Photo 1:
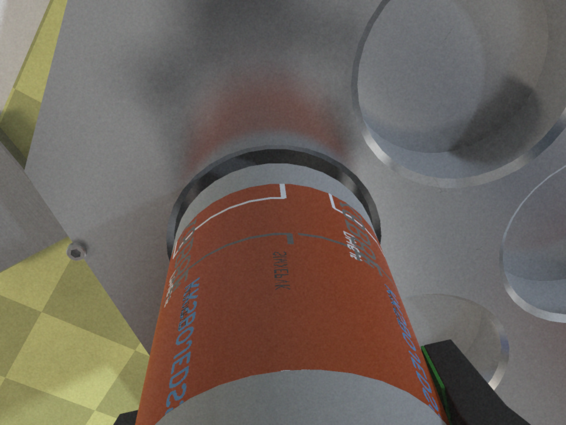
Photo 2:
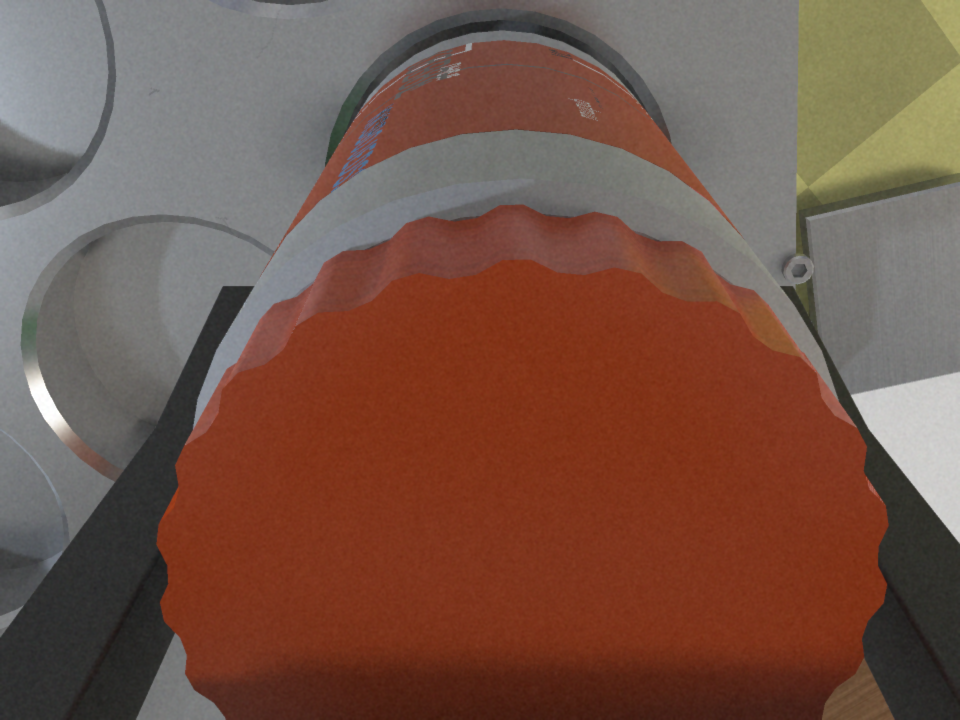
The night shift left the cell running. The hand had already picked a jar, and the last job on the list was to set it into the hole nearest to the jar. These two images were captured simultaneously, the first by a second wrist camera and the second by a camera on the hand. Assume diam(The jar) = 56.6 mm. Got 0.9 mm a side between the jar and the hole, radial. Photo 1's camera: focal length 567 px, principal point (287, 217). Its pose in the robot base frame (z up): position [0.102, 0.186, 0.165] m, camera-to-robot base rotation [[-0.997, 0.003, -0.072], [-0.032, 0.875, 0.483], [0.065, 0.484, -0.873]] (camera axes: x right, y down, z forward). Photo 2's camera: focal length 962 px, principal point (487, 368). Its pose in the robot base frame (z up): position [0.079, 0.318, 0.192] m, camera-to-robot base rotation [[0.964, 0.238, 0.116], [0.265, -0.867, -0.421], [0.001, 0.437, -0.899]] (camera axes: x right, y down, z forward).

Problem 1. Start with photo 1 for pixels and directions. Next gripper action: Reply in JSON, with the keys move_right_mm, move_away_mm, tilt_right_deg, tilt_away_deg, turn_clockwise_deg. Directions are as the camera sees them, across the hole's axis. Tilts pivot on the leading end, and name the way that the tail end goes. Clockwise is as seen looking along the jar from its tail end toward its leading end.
{"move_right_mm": 0.1, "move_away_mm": -0.1, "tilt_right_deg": 0, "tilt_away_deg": 0, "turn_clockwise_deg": 0}
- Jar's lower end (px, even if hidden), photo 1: (275, 251)
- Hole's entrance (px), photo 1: (275, 245)
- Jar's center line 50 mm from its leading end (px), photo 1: (285, 380)
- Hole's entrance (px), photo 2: (499, 194)
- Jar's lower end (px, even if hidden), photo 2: (500, 199)
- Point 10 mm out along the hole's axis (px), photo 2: (500, 211)
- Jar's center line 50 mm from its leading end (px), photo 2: (506, 309)
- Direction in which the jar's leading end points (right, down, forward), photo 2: [0.00, -0.44, 0.90]
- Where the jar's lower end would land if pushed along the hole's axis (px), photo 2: (500, 194)
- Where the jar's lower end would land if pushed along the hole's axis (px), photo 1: (274, 245)
